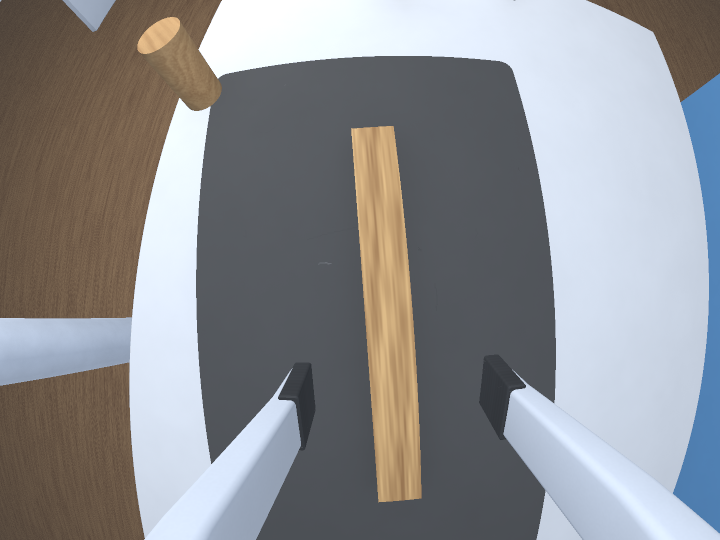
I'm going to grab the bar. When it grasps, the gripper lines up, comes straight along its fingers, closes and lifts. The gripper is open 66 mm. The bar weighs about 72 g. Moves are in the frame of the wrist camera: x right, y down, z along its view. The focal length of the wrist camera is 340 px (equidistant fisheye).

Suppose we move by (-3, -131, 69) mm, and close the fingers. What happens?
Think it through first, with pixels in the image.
Open fingertips: (326, 130) and (433, 127)
Their height above the table: 39 mm
Way in: clear.
Between the pads: nothing. They close 22 mm short of it.
Answer: The fingers miss it, and close on air.

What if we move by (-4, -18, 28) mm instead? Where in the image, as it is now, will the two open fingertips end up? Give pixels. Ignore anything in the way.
(311, 330) and (454, 325)

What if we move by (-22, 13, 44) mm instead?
(283, 380) and (409, 379)
